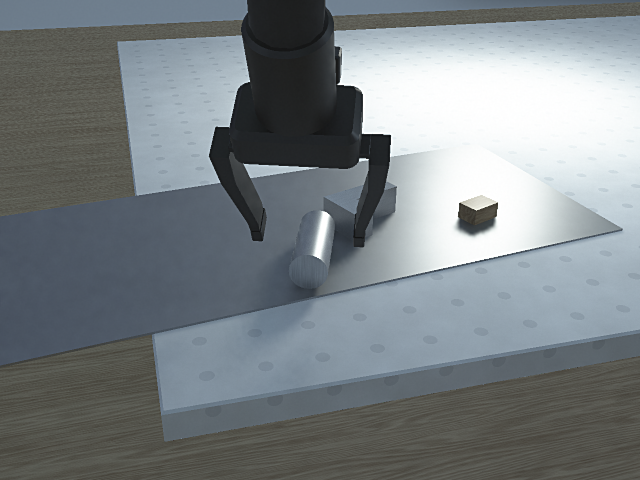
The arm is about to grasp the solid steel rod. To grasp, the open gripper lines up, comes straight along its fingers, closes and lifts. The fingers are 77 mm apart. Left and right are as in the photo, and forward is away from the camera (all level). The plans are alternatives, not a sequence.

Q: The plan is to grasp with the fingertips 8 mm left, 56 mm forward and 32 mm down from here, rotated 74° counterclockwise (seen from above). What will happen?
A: A finger hits the solid steel rod on the way in.

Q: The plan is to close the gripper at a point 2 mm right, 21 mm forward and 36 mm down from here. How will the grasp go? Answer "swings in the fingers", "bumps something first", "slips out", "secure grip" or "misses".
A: secure grip

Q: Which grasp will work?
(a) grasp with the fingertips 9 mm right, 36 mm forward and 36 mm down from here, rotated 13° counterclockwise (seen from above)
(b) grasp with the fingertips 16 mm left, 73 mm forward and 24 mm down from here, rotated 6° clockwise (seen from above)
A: (a)

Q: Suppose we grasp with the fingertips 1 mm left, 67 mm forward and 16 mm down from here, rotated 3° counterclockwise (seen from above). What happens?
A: It slips out of the fingers as they lift.

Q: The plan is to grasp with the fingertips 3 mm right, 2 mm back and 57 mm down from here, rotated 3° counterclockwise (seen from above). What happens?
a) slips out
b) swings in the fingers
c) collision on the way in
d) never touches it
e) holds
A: c

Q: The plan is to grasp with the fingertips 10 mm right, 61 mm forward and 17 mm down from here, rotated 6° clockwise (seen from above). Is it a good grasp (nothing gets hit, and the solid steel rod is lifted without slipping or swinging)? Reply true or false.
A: false

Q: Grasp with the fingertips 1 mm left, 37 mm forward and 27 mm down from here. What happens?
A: It's held firmly, and lifts cleanly.

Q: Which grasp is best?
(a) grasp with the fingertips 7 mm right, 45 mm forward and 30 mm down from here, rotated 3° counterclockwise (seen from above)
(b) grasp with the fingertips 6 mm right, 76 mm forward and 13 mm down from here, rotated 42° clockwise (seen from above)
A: (a)

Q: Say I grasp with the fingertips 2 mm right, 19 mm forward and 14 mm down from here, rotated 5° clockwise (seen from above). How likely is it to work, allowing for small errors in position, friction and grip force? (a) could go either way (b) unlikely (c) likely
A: b

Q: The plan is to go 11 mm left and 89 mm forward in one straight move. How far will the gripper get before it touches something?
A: All the way
